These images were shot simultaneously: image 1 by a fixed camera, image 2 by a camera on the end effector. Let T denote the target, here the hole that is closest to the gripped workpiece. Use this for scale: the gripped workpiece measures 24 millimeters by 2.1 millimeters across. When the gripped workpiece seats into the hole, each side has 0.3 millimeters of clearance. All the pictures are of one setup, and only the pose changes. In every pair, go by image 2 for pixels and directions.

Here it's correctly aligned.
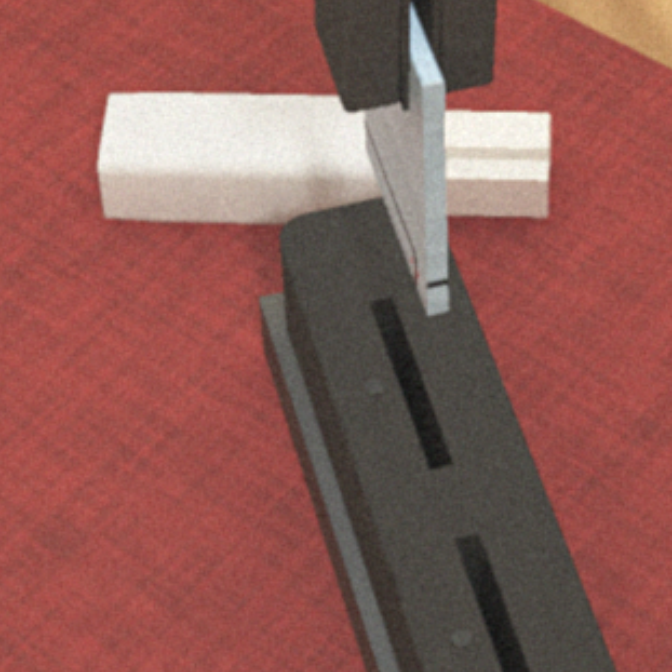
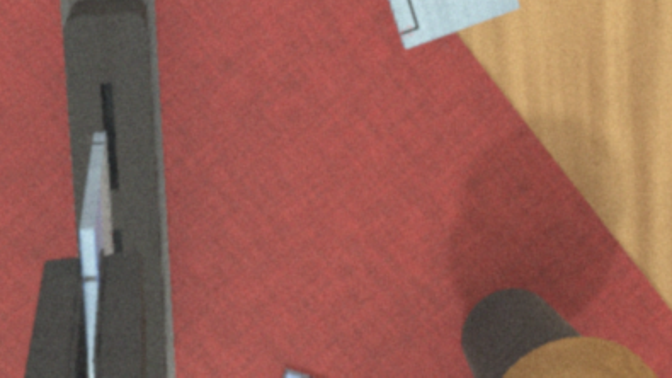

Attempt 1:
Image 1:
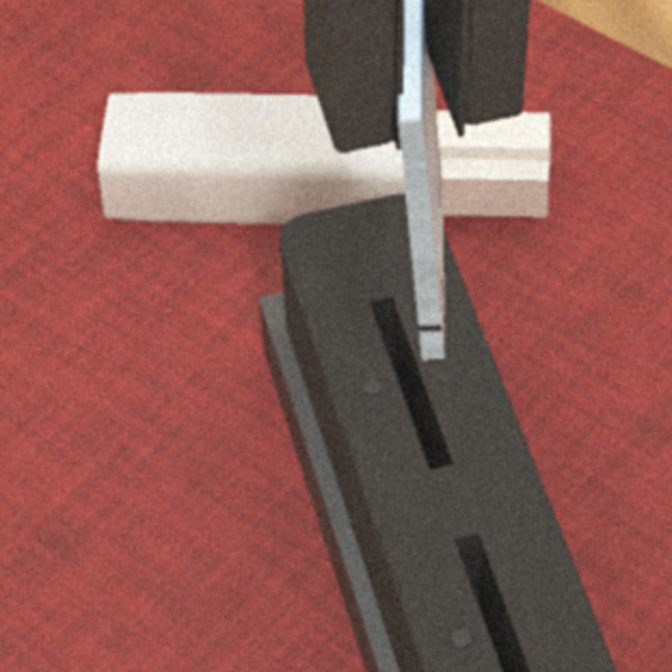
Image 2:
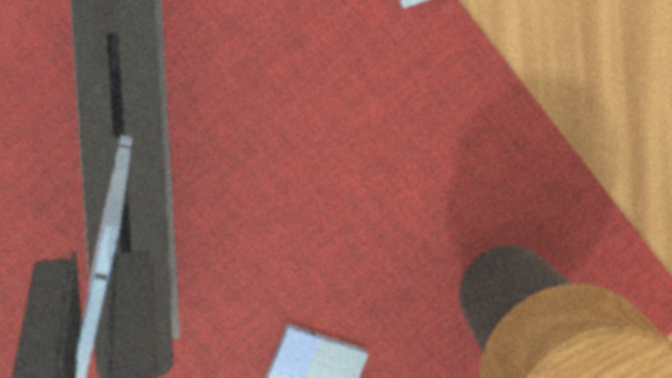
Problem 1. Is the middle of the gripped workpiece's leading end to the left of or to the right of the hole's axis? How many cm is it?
0.1 cm right
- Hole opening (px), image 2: [115, 85]

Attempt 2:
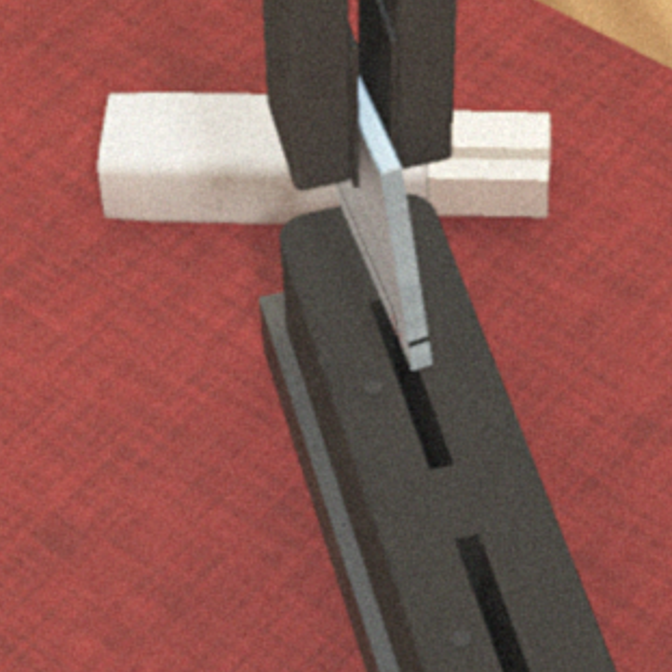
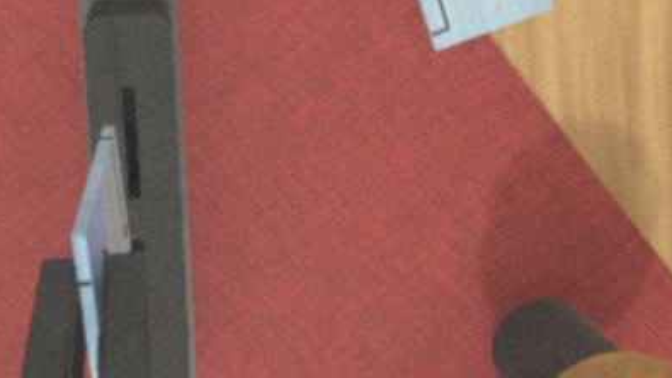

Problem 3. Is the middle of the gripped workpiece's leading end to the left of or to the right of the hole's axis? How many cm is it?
0.2 cm left
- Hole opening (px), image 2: [131, 143]

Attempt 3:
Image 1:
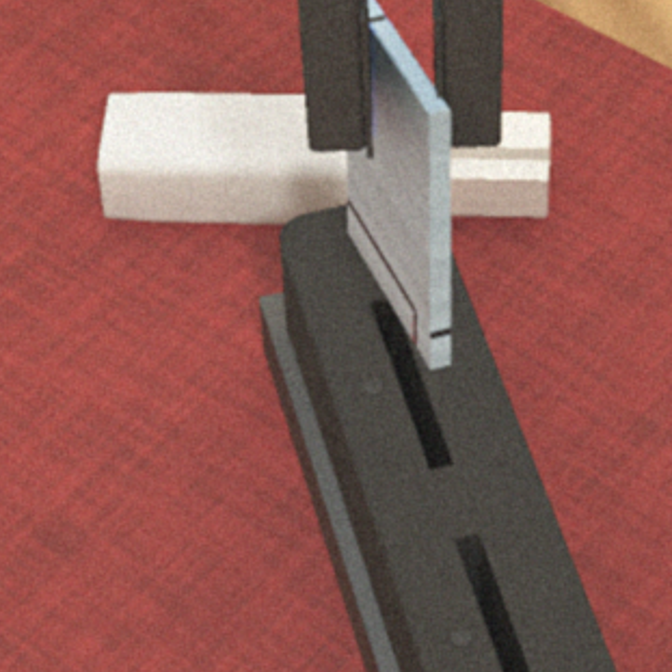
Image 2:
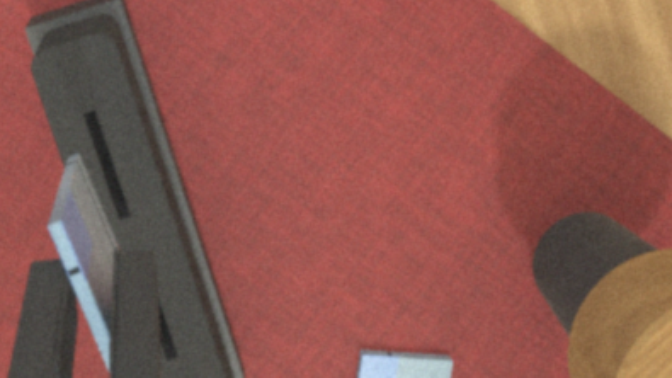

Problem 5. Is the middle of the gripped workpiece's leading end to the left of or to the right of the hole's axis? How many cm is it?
0.1 cm left
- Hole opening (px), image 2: [107, 165]

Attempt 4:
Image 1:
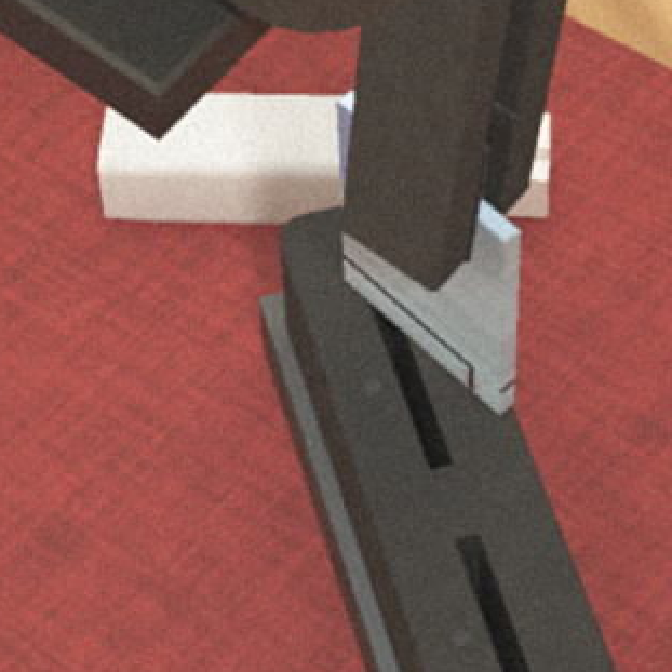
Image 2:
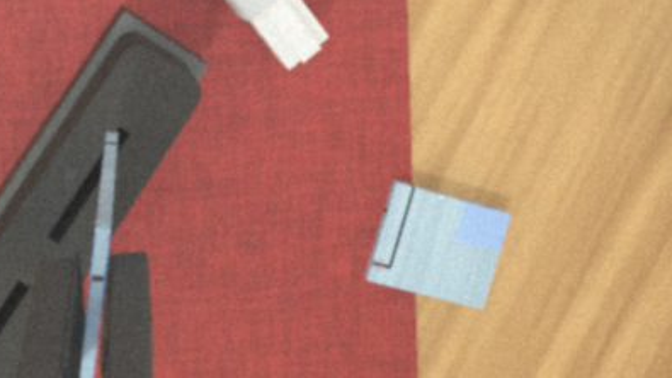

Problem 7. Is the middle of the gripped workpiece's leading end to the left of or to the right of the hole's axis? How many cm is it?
0.3 cm right
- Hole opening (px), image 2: [89, 184]

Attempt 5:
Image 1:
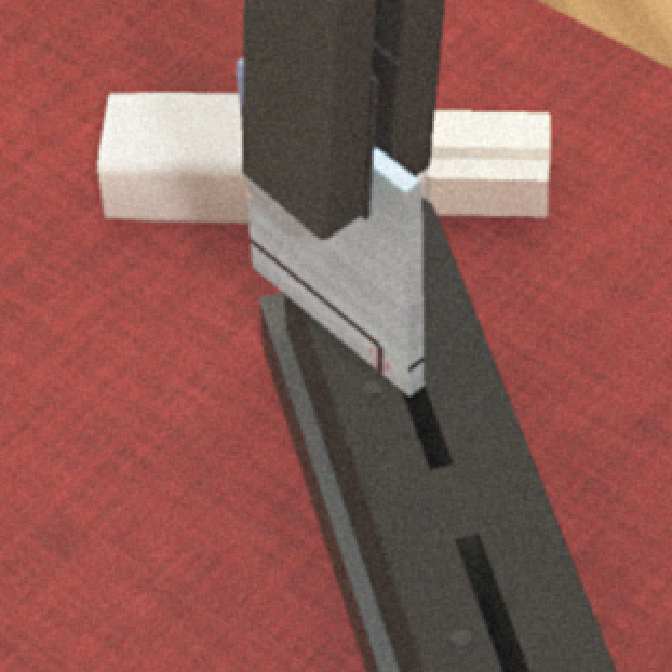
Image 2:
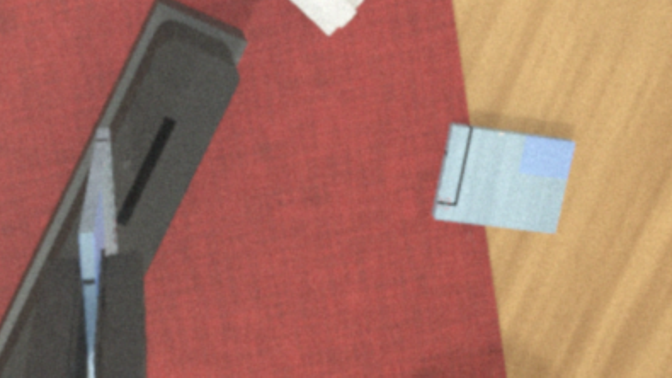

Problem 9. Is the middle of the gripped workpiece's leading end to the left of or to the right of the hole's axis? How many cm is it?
0.7 cm left
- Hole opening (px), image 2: [145, 171]
